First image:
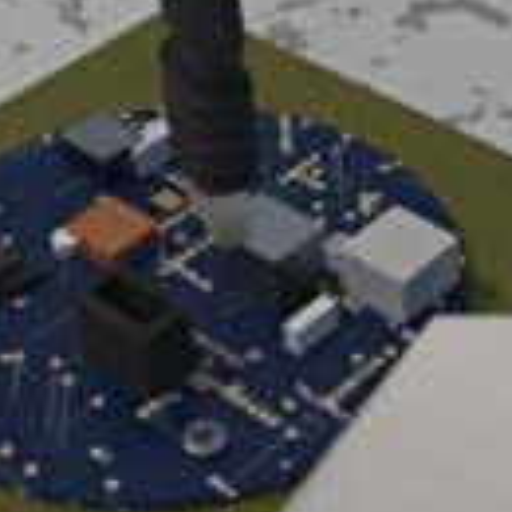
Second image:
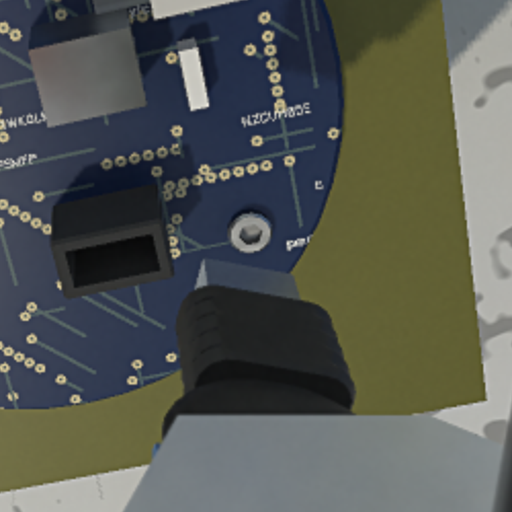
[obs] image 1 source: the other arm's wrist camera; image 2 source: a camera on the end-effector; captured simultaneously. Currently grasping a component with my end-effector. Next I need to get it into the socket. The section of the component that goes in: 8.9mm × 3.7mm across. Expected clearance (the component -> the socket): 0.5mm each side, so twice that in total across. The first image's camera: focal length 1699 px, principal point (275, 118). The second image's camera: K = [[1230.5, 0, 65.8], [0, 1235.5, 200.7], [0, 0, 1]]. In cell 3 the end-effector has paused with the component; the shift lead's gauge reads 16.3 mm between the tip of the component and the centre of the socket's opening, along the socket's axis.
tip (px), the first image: (220, 222)
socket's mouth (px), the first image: (130, 299)
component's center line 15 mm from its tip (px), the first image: (209, 107)
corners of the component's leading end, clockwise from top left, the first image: (191, 205), (221, 196), (250, 240), (219, 249)
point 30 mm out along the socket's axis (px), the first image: (101, 86)
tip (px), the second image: (242, 281)
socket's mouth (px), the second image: (112, 261)
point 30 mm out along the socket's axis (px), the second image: (121, 416)
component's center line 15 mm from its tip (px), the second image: (262, 364)
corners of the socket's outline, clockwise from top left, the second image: (64, 251), (152, 233), (160, 270), (74, 288)
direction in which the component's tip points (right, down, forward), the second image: [0.02, -0.41, 0.91]
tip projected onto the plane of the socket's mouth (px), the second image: (224, 210)
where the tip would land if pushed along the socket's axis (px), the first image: (231, 334)
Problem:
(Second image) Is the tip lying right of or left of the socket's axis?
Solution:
right
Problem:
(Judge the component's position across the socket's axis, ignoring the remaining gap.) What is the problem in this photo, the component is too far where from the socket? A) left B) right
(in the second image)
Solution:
B
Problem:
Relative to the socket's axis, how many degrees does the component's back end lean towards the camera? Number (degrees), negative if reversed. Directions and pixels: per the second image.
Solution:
0.0
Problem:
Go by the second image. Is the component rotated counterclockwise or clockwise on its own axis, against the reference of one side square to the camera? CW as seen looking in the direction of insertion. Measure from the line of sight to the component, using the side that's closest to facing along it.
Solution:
clockwise
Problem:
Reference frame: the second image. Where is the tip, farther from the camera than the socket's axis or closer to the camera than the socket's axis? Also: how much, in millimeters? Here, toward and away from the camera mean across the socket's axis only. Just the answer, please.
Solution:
4.1 mm closer
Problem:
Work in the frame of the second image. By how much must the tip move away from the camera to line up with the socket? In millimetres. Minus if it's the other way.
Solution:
+4.1
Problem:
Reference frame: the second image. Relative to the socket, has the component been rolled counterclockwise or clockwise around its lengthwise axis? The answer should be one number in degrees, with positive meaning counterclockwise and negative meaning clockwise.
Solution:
-24.4
